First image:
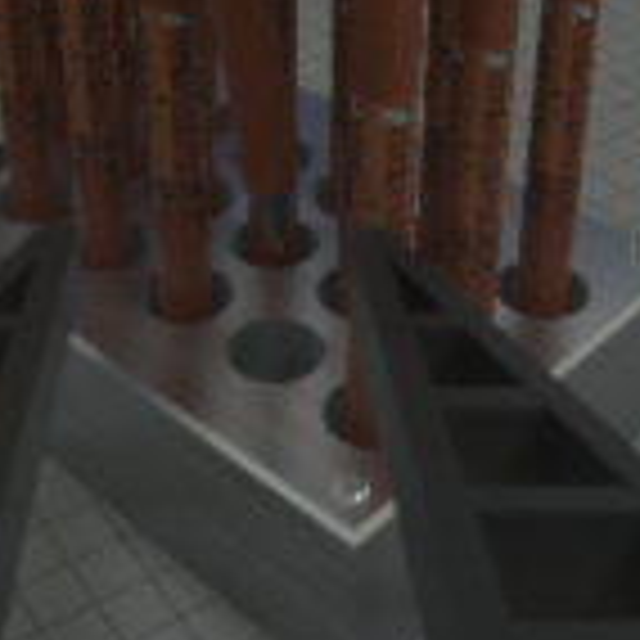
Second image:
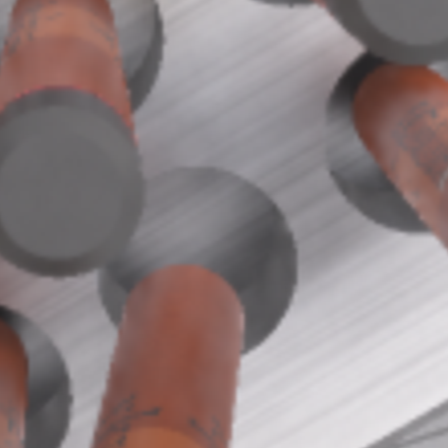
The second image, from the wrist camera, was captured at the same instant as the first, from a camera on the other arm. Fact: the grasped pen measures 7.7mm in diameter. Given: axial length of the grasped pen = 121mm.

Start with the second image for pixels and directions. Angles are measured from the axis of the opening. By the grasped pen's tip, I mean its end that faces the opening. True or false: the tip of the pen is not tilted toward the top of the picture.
False
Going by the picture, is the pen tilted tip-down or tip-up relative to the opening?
tip-up
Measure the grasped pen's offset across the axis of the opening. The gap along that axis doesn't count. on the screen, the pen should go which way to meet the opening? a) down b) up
a
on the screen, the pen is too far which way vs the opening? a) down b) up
b
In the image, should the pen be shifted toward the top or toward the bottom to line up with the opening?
Toward the bottom
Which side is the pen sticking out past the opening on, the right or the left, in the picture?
left
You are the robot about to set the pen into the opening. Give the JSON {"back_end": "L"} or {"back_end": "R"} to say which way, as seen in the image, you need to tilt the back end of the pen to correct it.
{"back_end": "R"}
